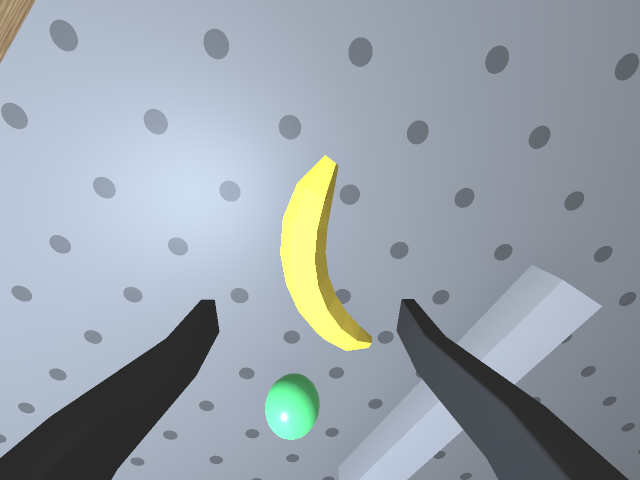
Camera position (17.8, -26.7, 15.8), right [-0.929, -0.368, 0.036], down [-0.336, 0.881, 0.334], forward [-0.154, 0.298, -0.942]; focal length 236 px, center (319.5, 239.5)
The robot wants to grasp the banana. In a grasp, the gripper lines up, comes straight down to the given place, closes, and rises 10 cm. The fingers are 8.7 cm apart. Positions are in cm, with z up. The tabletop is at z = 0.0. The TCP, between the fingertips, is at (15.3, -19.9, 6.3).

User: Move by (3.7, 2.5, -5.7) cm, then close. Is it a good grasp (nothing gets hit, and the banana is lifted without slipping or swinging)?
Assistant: No.

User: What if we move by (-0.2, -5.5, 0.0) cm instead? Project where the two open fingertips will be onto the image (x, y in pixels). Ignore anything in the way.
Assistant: (254, 211) and (464, 214)

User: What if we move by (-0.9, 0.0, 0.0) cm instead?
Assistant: (236, 321) and (415, 321)

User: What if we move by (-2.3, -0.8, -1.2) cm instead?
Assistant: (272, 301) and (434, 301)

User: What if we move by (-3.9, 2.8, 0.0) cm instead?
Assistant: (276, 378) and (436, 376)

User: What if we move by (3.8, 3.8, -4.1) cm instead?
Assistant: (169, 304) and (301, 304)

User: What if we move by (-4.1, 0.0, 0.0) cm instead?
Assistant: (298, 339) and (468, 338)

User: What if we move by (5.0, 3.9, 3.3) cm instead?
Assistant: (16, 422) and (263, 417)
